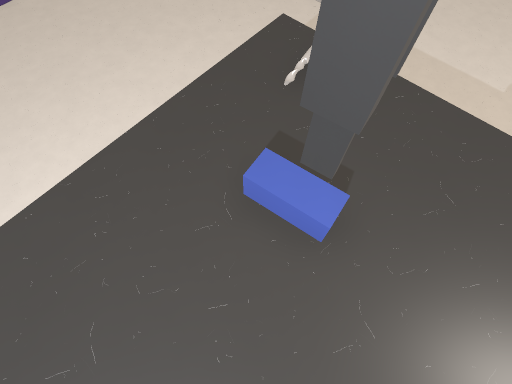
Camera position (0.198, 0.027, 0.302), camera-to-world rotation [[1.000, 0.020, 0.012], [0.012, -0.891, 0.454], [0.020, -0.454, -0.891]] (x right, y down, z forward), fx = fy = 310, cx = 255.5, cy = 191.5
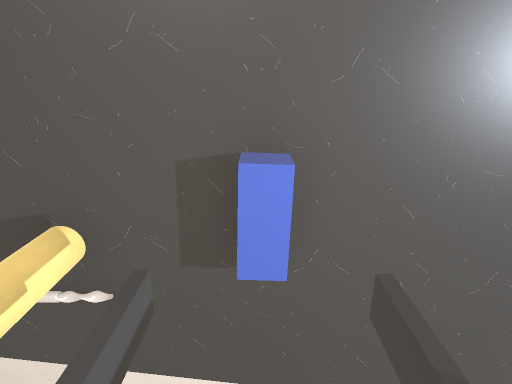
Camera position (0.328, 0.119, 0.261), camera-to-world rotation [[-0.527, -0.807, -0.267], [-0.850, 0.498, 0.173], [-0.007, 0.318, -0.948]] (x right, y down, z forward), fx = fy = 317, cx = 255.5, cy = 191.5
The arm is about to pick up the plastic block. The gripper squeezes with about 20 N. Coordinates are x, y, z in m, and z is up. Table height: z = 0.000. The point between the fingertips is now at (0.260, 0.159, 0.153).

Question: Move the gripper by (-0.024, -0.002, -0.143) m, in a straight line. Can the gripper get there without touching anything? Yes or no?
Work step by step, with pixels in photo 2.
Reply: Path of the gripper's tip: (262, 293) to (276, 207)
Height above the table: 0.153 m to 0.010 m
Nothing is in the way.
Answer: Yes

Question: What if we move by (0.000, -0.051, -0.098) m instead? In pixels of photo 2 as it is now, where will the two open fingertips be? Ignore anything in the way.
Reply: (260, 166) and (392, 168)

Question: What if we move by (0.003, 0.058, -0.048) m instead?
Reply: (95, 281) and (249, 284)

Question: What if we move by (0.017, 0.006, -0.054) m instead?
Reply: (155, 213) and (314, 216)

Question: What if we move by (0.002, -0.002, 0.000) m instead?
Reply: (151, 285) and (373, 289)

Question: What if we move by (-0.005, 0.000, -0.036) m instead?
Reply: (181, 255) and (352, 258)

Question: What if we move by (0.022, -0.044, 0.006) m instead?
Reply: (209, 198) and (469, 202)

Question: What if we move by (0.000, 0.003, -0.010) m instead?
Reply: (153, 280) and (357, 283)
